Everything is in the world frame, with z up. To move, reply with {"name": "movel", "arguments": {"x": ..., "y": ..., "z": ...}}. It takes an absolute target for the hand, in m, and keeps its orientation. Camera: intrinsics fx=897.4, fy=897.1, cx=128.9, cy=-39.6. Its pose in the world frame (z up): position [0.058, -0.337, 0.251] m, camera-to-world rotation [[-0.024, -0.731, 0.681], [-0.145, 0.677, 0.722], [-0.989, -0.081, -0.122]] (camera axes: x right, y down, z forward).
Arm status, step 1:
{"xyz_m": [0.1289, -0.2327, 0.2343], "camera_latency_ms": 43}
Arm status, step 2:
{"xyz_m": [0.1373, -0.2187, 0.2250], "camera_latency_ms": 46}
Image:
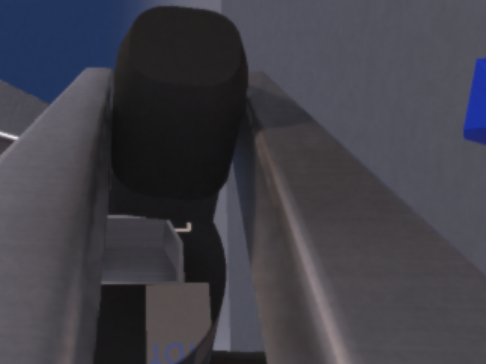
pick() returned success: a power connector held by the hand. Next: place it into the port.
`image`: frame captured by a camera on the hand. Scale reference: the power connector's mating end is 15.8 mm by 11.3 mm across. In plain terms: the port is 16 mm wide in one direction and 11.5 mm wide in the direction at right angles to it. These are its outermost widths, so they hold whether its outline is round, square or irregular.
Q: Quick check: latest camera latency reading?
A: 46 ms

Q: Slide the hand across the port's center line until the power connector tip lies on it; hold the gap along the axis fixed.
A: {"name": "movel", "arguments": {"x": 0.1337, "y": -0.2180, "z": 0.2302}}

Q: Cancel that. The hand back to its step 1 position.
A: {"name": "movel", "arguments": {"x": 0.1289, "y": -0.2327, "z": 0.2343}}
